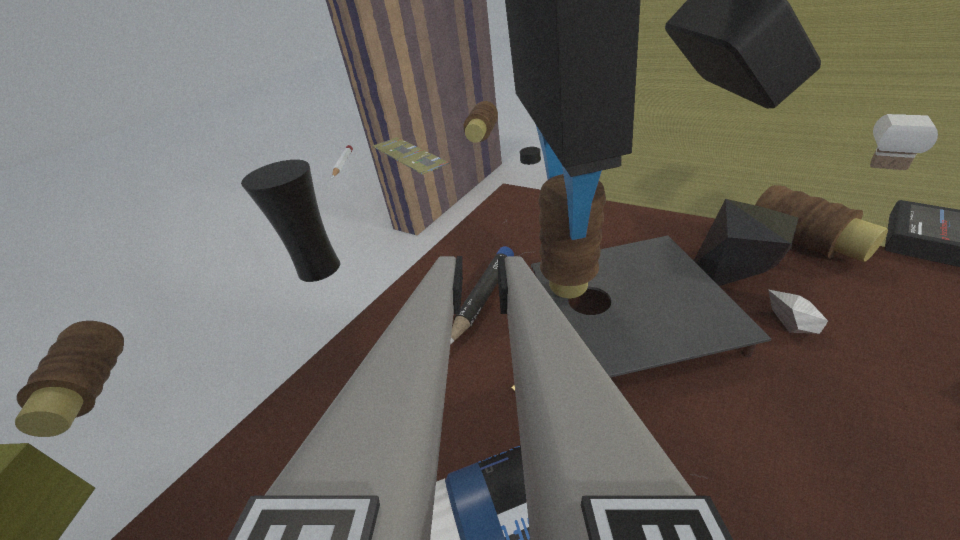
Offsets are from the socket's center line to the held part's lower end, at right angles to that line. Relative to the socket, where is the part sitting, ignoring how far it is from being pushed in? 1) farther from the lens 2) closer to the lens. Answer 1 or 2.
1
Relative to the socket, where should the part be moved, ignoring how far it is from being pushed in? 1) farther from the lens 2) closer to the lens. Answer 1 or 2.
2
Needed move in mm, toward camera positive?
7.4 mm
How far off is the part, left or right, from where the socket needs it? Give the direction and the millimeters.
13.8 mm left
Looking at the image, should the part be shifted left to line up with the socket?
No
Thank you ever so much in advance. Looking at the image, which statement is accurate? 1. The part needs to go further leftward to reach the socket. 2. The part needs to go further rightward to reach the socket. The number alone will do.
2
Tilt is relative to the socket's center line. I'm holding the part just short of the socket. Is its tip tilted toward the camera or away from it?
Away from the camera.
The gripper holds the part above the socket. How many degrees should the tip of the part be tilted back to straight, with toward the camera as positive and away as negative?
+5°
